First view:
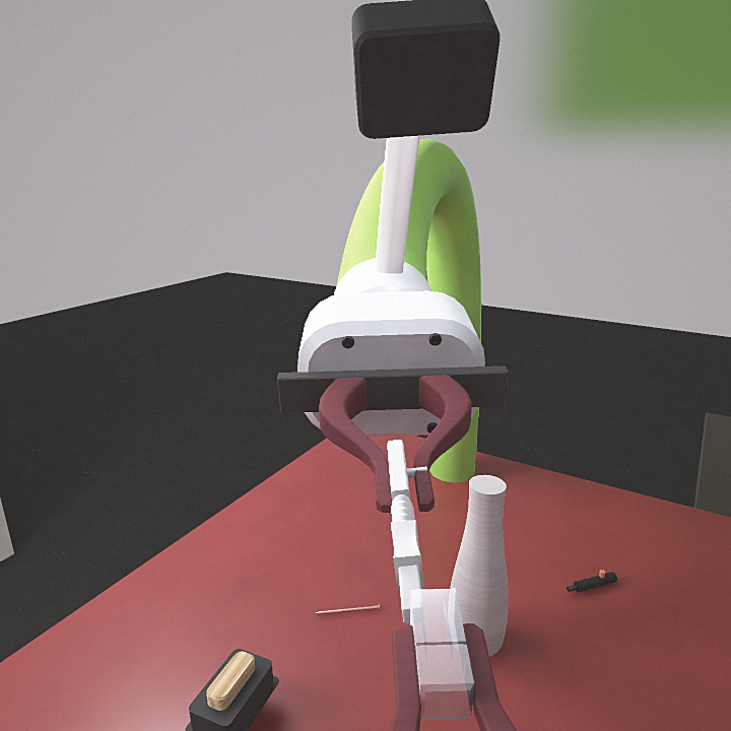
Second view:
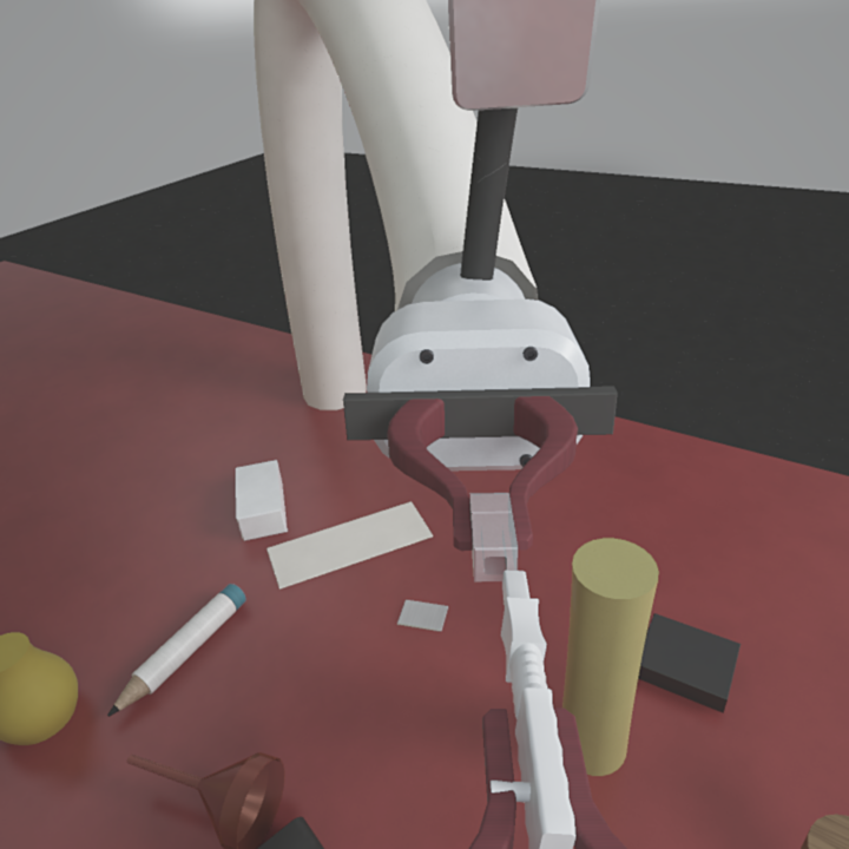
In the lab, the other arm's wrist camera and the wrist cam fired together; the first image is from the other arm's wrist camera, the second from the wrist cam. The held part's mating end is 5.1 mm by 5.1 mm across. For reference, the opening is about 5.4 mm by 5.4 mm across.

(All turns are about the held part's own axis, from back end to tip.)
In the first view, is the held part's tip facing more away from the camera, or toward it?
toward
